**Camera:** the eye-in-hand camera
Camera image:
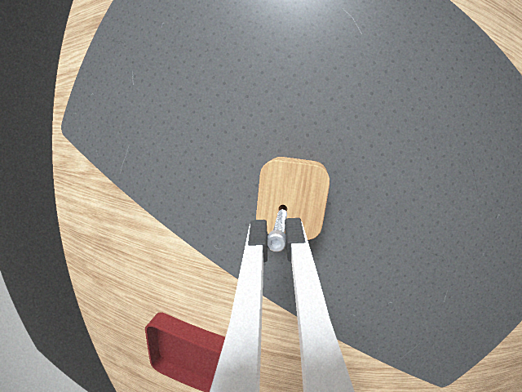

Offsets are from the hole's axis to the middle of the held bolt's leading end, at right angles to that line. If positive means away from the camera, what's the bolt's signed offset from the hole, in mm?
-2.3 mm

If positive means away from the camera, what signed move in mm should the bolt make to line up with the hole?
+2.3 mm

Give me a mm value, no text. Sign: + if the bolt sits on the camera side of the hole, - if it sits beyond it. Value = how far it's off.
2.3

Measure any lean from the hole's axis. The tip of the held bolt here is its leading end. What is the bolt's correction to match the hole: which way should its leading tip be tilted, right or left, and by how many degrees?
Right, 3.2 degrees

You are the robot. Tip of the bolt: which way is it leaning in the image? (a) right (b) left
b
